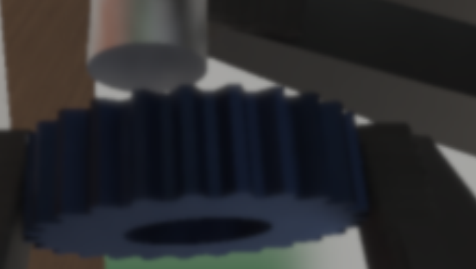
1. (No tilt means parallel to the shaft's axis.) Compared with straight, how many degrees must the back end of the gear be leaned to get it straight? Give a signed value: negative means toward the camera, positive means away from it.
-5°
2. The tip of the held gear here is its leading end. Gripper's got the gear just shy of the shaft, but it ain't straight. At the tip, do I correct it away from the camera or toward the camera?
Away
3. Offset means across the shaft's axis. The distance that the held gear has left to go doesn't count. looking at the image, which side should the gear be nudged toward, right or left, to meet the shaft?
left
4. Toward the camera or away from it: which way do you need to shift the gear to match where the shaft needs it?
Toward
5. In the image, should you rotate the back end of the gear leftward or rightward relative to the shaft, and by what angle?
Leftward, 3°
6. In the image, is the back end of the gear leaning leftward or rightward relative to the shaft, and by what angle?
Rightward, 3°
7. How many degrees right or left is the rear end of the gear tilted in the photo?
3° right.
